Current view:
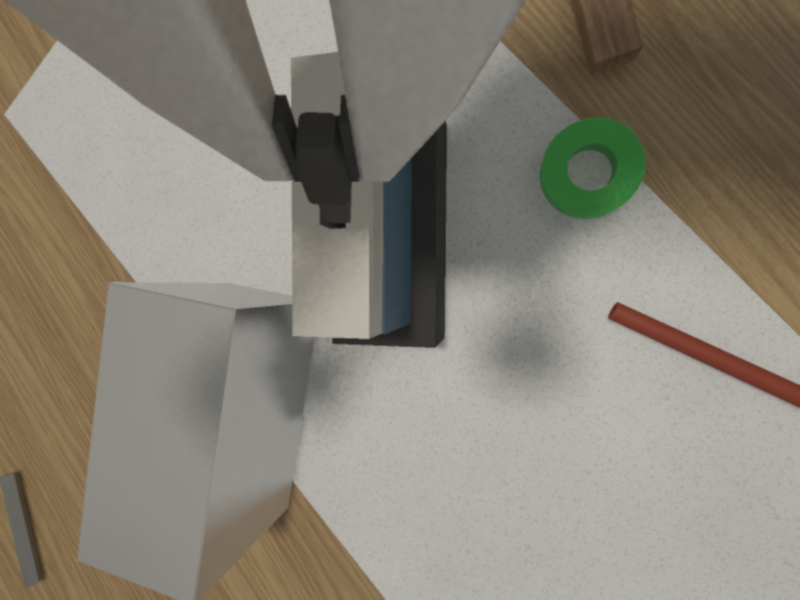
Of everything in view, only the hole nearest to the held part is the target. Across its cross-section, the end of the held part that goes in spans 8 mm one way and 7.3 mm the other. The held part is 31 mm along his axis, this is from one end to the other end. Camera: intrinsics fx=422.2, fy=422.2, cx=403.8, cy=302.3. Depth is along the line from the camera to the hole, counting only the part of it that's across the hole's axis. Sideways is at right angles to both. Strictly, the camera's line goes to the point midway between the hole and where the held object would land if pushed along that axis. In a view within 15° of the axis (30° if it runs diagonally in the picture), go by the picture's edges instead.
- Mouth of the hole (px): [332, 213]
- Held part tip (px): [337, 209]
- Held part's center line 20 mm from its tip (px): [325, 163]
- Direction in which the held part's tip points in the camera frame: [-0.01, 0.31, 0.95]

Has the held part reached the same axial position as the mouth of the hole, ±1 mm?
No
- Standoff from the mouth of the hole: 8.9 mm
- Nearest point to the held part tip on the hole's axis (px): [319, 208]
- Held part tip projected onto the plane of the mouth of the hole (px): [349, 215]

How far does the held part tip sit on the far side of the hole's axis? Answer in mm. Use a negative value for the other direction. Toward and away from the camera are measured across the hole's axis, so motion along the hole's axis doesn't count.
-4.9

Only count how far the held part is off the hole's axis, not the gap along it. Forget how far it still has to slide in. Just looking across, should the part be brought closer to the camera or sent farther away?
farther away

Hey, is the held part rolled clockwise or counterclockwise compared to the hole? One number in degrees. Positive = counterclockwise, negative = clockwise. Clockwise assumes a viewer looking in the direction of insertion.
3

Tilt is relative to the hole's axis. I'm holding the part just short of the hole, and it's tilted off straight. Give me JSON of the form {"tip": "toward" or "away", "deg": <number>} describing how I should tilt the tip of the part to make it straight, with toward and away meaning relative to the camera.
{"tip": "toward", "deg": 4}

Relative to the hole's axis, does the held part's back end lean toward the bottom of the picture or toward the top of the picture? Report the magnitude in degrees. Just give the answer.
24° up

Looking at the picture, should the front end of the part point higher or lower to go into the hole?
higher
